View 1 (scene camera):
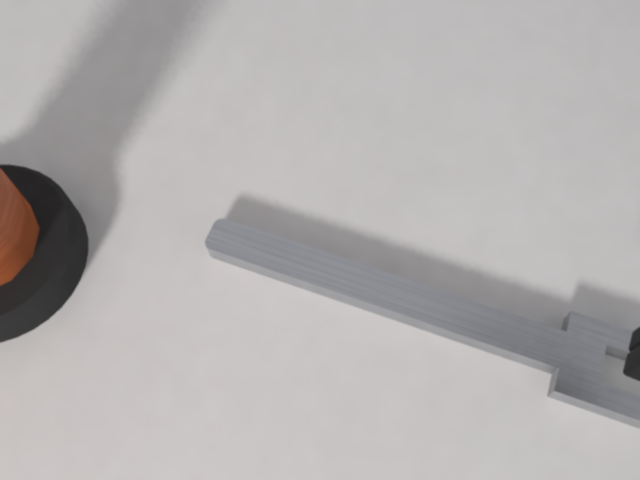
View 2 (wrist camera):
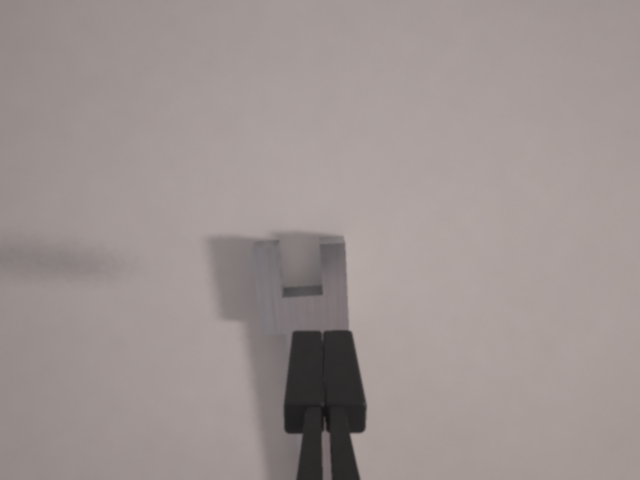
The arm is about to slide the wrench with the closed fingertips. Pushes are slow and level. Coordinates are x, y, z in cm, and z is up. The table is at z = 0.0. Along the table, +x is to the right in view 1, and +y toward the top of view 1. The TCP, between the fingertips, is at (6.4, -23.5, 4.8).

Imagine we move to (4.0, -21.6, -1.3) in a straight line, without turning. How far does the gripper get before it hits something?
About 4.2 cm
